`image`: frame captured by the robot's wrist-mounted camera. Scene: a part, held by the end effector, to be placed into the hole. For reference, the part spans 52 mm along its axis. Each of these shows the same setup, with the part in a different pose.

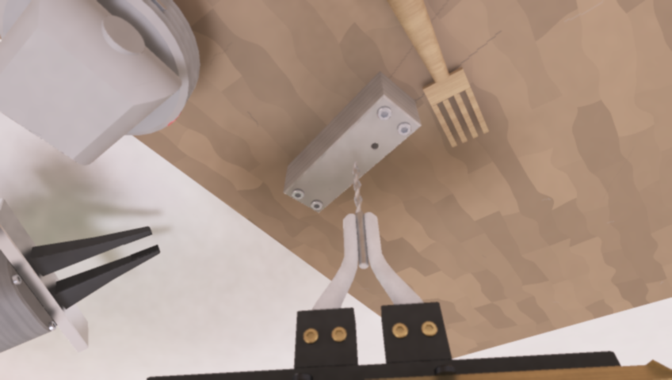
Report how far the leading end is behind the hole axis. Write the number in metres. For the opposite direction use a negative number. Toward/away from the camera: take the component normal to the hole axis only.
0.0003
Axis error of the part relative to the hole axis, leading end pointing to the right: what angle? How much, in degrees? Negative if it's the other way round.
-1.3
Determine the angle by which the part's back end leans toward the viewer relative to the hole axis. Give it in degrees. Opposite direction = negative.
-2.6
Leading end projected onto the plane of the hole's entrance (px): (354, 148)
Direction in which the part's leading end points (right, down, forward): [-0.02, -0.71, 0.70]

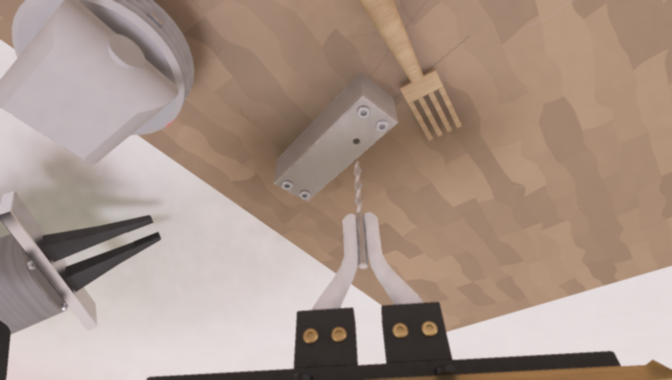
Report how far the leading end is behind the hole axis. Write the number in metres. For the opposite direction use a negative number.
-0.0078
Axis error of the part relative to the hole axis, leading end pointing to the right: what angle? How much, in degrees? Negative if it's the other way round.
0.1
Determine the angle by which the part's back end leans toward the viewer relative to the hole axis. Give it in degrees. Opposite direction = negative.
-0.1
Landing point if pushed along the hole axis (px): (355, 128)
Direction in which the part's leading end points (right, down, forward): [0.00, -0.71, 0.70]

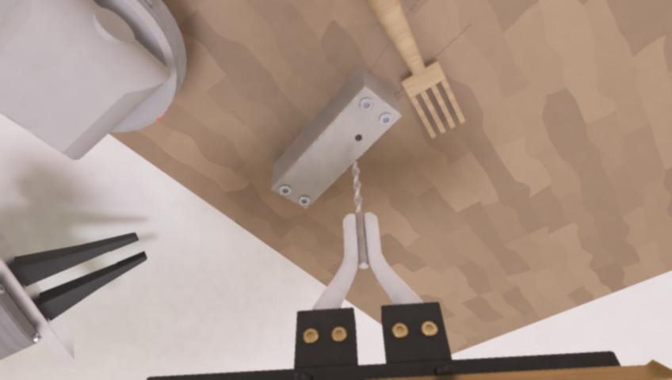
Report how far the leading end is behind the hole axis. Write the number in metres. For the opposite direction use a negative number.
0.0007
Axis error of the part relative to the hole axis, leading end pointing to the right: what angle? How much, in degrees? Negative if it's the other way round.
3.1
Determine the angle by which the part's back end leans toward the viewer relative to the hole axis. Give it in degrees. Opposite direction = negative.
-4.6
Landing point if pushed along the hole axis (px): (351, 140)
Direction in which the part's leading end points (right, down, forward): [-0.02, -0.71, 0.70]

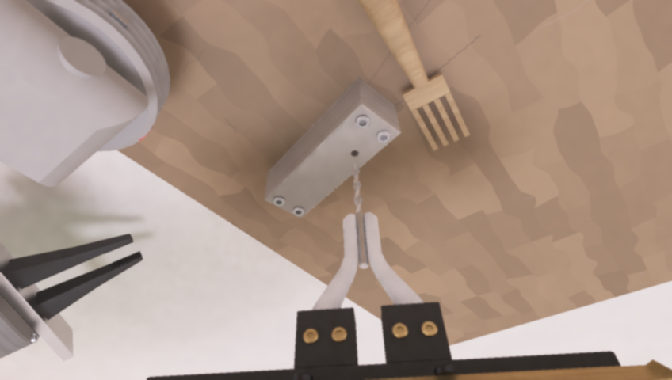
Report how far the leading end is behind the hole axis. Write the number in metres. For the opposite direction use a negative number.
0.0000
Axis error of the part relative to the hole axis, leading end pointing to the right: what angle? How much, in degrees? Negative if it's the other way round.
0.0
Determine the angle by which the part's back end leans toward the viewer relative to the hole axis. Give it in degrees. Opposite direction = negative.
0.0
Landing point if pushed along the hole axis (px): (354, 153)
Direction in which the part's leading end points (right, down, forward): [-0.02, -0.71, 0.70]

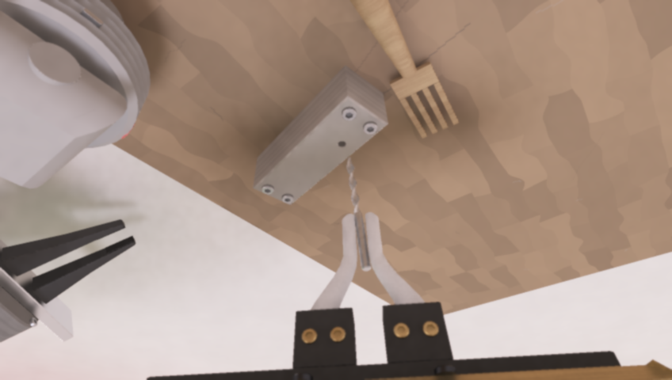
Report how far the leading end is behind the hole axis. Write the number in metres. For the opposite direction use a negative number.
0.0003
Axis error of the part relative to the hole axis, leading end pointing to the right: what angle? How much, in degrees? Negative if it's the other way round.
-3.6
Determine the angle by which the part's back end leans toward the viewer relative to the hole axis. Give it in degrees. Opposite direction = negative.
0.1
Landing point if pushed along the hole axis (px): (348, 144)
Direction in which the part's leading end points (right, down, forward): [-0.09, -0.77, 0.64]

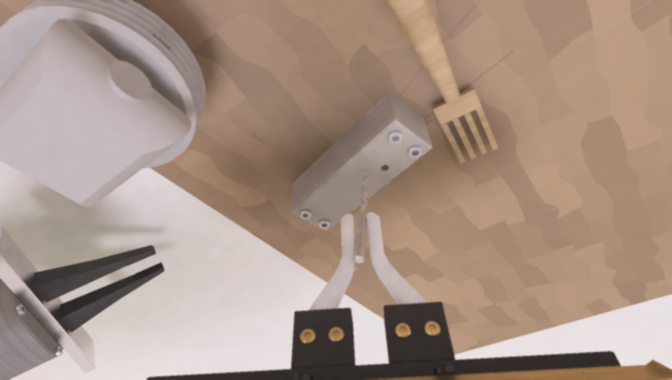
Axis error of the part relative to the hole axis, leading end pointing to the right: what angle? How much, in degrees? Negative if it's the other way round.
5.8
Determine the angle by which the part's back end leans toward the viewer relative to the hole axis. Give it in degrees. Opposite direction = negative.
9.7
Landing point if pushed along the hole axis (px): (366, 169)
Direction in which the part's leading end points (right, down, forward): [0.11, -0.59, 0.80]

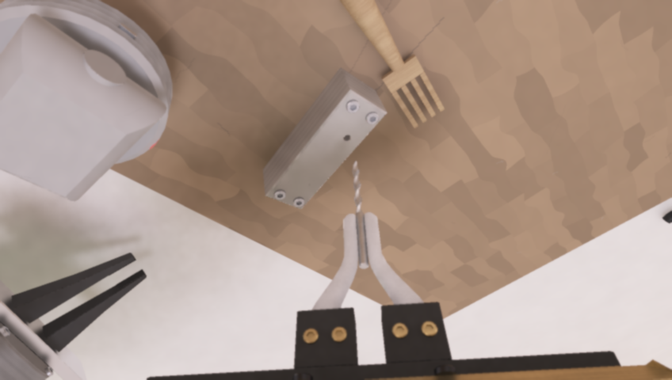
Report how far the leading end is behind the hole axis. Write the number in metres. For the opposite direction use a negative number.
-0.0032
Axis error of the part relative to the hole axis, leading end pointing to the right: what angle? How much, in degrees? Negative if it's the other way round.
10.0
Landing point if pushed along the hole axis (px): (344, 133)
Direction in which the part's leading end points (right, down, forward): [-0.02, -0.71, 0.70]

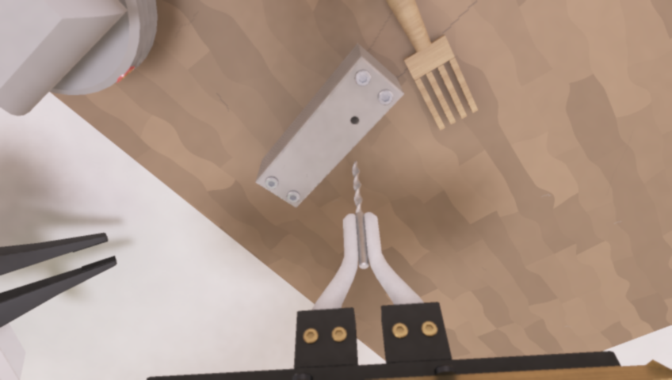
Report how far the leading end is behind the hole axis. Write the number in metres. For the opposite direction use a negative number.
0.0192
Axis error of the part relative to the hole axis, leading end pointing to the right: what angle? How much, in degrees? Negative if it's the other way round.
1.6
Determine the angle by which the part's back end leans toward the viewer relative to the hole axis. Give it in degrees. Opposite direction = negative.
-11.5
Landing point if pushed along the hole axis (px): (355, 161)
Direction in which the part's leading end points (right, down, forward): [-0.02, -0.71, 0.70]
